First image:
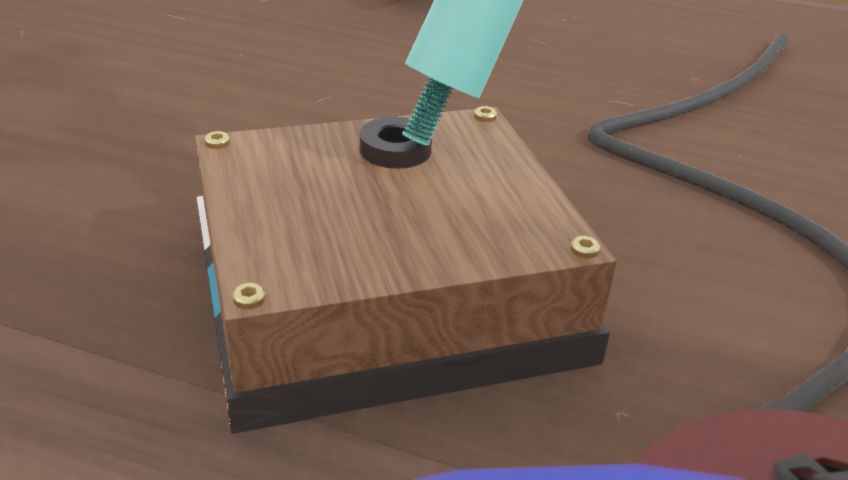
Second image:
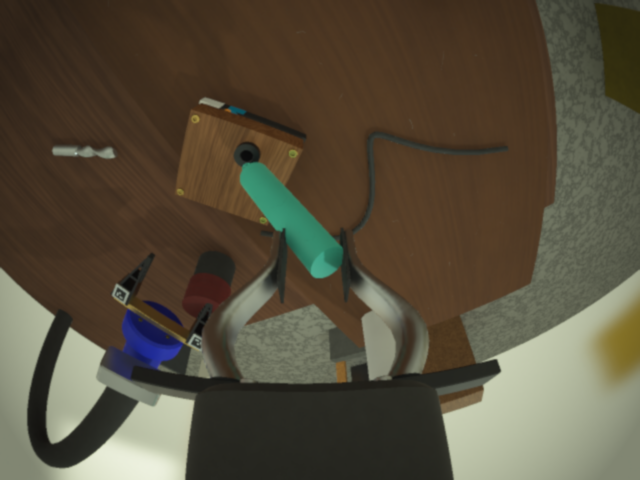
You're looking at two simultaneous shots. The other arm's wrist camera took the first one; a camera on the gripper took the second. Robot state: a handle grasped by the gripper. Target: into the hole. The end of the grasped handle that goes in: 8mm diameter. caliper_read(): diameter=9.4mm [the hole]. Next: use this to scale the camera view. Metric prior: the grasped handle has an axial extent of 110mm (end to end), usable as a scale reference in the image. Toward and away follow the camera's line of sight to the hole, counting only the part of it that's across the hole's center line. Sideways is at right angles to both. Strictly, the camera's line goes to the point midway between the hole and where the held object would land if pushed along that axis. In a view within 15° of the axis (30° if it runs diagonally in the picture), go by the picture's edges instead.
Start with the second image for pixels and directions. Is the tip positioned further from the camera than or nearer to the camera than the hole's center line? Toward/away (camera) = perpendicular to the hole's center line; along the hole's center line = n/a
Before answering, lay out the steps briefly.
The second image: tip at [246, 167], hole at [246, 156]
The first image: tip at [415, 139], hole at [396, 133]
Let g be the gap along the axis, d the offset away from the second image's camera, and s the offset to the right in the second image
s ≈ 3.8 mm
In the second image it looks 7.3 mm out along the axis: 0.46 g + 0.89 d - 0.02 s = 7.3
In the first image it looks -1.4 mm out along the axis: 0.88 g - 0.47 d + 0.09 s = -1.4
Solving: g = 1.9 mm, d = 7.3 mm
So: further

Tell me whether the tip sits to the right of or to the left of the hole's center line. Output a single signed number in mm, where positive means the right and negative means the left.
3.8
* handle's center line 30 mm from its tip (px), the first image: [464, 32]
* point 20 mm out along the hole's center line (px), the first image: [398, 64]
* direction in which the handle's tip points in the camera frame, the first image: [-0.42, 0.88, 0.23]
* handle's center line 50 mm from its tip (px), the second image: [273, 198]
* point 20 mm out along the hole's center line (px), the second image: [240, 168]
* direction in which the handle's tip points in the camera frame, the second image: [-0.53, -0.58, 0.62]
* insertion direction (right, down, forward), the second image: [-0.03, -0.67, 0.74]
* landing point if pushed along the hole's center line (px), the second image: [247, 166]
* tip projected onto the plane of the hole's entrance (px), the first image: [415, 145]

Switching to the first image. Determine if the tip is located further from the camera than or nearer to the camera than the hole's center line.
nearer
